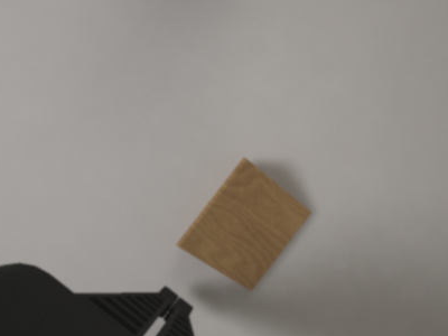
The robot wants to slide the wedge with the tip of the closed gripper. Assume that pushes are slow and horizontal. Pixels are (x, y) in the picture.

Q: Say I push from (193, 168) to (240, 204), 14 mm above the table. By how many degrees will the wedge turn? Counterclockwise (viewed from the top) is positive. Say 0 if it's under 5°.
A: -13
